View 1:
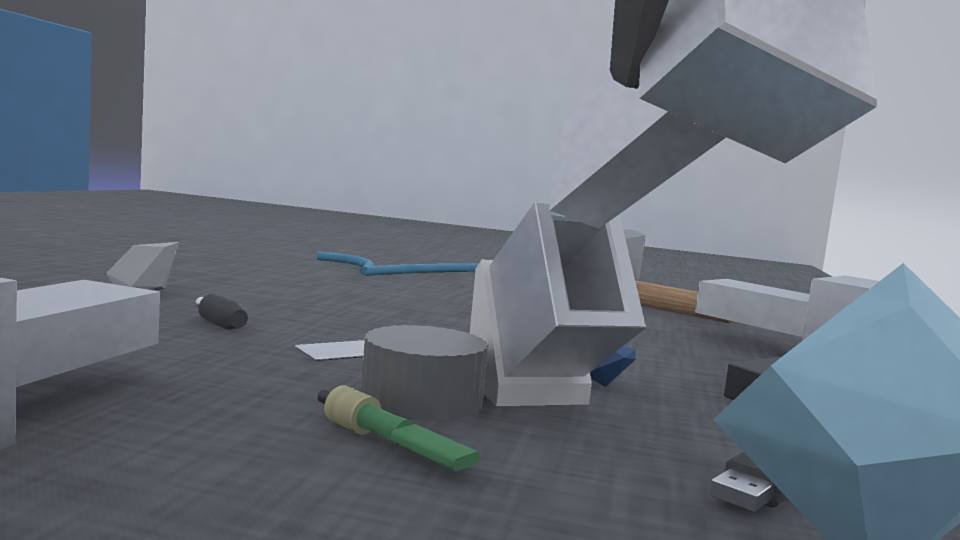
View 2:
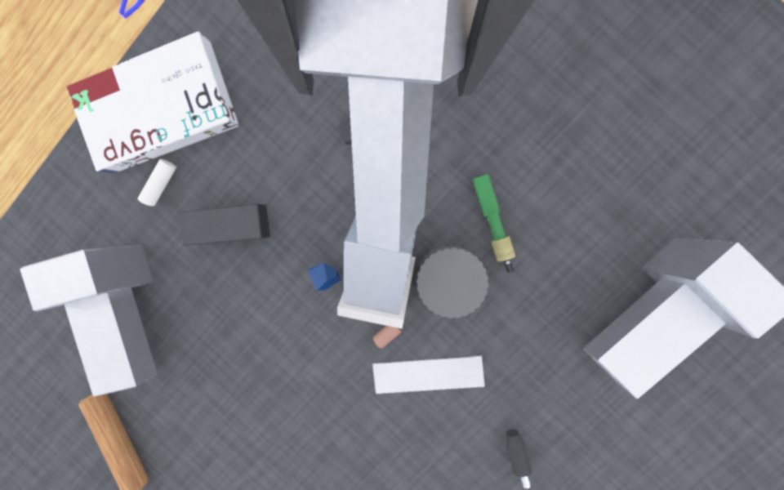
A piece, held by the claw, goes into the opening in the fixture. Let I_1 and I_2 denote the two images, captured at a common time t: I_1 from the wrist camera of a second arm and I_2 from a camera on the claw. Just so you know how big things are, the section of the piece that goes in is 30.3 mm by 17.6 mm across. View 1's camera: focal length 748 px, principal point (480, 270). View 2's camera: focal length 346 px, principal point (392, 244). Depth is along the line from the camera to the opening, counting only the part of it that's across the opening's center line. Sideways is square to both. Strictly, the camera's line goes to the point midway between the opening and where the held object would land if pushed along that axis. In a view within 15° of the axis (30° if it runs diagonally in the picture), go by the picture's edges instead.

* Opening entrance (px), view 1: (589, 263)
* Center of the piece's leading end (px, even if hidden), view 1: (576, 178)
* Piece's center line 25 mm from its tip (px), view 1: (623, 138)
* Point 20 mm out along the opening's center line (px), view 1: (619, 231)
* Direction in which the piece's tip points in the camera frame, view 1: [-0.43, 0.35, 0.83]
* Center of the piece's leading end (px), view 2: (392, 230)
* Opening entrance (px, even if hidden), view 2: (386, 219)
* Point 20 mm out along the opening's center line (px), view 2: (389, 185)
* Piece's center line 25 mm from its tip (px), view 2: (393, 174)
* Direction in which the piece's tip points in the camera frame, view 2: [-0.01, 0.82, 0.57]
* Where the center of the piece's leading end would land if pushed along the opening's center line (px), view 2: (390, 252)
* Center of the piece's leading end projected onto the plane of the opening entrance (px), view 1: (560, 200)
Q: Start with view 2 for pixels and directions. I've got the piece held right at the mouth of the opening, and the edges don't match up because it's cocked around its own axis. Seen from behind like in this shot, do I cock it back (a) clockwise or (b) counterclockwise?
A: b
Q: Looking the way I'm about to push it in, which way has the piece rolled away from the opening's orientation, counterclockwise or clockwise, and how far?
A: Clockwise, 13°.
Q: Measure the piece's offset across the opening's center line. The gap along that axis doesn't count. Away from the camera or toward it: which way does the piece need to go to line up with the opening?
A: away
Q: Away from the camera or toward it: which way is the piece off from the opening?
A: toward
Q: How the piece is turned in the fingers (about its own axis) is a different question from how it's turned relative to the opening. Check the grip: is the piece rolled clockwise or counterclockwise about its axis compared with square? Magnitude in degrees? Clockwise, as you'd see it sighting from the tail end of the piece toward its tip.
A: 23° clockwise
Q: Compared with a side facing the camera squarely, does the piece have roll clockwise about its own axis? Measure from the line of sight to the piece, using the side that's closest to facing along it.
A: Yes
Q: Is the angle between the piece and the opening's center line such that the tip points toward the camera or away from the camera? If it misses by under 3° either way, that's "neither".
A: Toward
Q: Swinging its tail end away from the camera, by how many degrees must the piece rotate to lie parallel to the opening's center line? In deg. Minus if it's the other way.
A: -7
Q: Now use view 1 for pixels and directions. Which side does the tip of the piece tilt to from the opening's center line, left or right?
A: Left
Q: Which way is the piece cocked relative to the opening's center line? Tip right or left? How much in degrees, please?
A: 9° left
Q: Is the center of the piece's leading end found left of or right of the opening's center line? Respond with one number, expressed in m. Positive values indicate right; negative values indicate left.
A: -0.0201
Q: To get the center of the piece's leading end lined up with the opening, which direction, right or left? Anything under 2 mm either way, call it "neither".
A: Right
